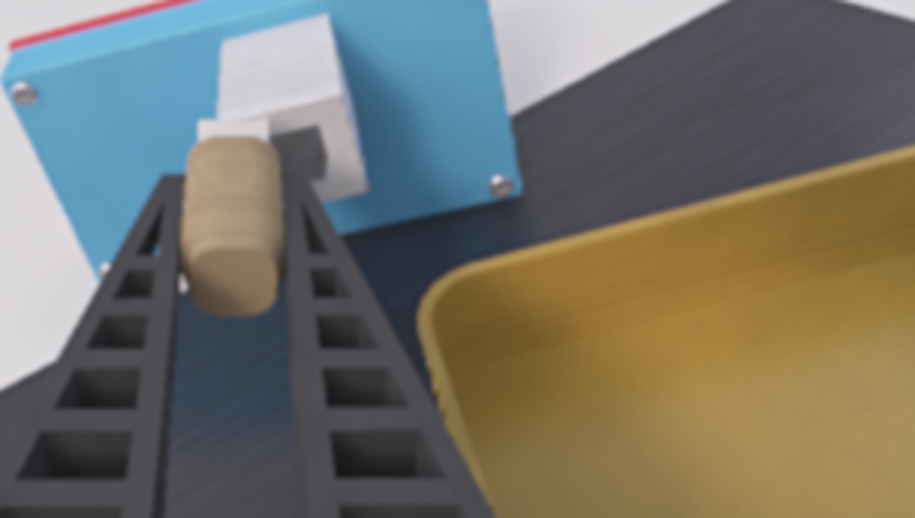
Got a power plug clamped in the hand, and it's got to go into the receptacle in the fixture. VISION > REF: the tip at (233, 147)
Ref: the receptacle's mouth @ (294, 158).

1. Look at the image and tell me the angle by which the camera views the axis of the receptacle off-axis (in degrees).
35
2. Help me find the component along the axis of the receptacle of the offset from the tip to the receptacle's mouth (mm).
6
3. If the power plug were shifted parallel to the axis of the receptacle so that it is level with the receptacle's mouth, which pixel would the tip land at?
(234, 130)
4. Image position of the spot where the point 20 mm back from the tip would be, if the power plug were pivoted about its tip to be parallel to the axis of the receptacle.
(232, 206)
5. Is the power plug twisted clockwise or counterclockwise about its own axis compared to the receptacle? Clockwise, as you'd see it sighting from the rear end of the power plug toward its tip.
Clockwise
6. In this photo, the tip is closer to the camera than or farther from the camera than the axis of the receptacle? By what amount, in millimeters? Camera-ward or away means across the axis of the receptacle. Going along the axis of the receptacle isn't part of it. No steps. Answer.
8 mm closer
